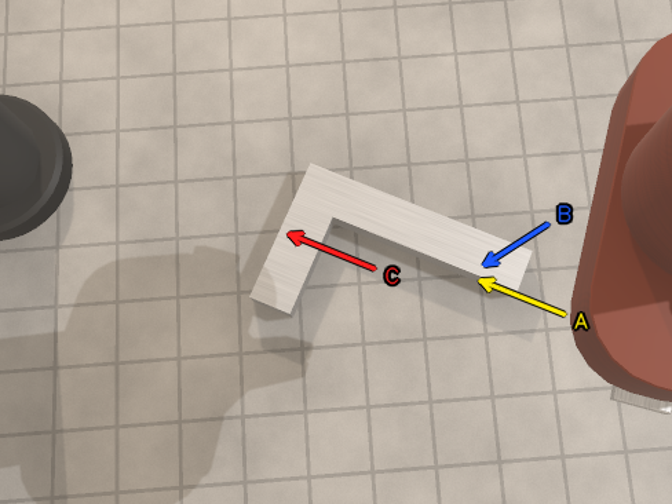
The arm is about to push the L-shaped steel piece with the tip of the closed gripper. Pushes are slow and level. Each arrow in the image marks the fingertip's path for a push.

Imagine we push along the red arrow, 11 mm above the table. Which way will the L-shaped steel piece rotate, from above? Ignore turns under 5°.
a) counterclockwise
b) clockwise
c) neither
b

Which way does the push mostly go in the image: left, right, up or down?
left
